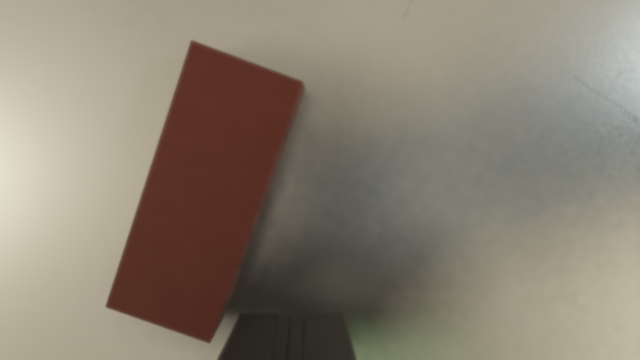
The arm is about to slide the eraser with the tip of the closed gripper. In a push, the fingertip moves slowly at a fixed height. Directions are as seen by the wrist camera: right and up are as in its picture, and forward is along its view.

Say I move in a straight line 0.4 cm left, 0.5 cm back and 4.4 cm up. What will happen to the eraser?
It slides, and turns counterclockwise by about 10° (seen from above).
